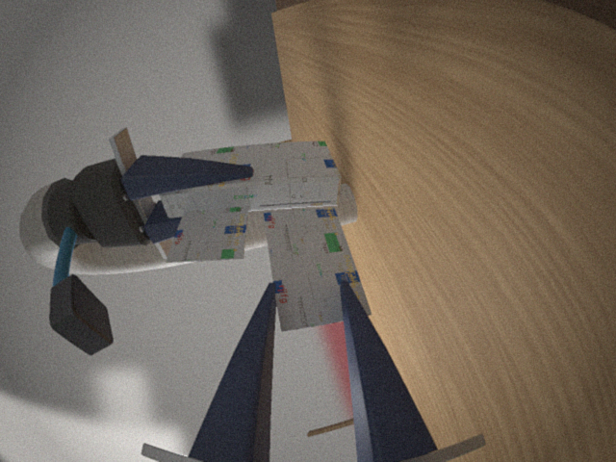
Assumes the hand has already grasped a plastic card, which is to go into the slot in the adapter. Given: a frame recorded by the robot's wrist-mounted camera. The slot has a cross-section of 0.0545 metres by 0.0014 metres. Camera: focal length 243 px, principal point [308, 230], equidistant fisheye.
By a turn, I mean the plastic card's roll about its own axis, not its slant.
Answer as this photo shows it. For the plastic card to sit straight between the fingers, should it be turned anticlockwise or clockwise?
Anticlockwise
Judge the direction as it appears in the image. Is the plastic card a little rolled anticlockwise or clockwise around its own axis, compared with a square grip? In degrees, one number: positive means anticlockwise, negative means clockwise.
-9.6
